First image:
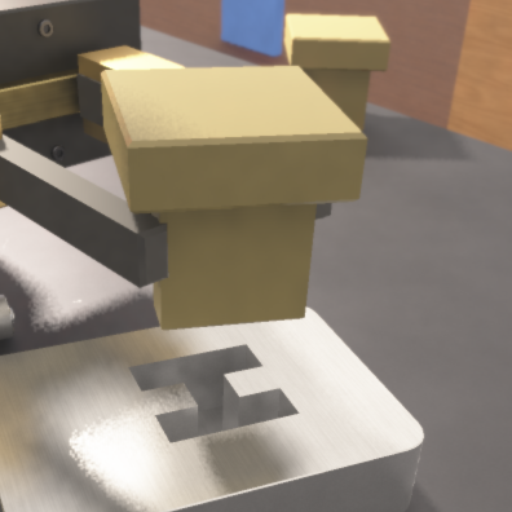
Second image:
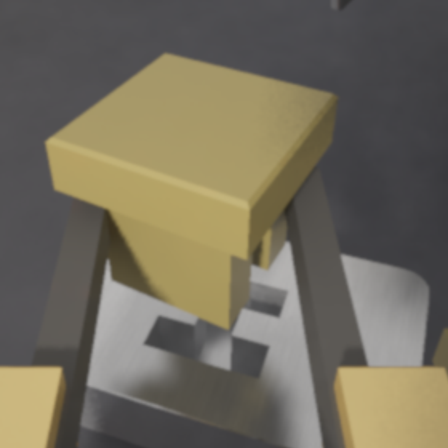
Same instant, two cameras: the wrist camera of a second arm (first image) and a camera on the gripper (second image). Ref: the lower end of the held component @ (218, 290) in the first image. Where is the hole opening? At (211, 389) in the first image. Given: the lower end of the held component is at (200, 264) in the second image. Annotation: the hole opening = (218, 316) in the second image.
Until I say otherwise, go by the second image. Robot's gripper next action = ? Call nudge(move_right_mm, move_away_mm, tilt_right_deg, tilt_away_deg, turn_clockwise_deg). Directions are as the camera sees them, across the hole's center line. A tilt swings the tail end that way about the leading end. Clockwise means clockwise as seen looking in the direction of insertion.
nudge(5.4, 4.0, 0, 0, -10)
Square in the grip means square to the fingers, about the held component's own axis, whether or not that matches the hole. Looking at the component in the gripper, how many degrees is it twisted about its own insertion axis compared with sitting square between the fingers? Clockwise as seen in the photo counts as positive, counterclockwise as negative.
29.2°
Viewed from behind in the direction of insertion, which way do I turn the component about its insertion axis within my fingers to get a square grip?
Anticlockwise
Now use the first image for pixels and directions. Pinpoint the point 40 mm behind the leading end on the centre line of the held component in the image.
(223, 131)
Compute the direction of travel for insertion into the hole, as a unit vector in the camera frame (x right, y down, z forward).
[-0.03, 0.78, 0.63]
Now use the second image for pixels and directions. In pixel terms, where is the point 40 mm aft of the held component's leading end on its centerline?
(199, 141)
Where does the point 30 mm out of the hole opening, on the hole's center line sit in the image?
(220, 244)
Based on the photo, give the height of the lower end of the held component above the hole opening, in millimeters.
26 mm
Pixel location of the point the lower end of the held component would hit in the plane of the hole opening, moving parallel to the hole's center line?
(200, 326)
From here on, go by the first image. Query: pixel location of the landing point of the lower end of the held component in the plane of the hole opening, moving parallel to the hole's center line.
(217, 375)
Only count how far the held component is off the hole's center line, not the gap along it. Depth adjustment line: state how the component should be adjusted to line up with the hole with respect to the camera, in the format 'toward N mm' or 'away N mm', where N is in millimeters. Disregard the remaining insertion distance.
toward 7 mm
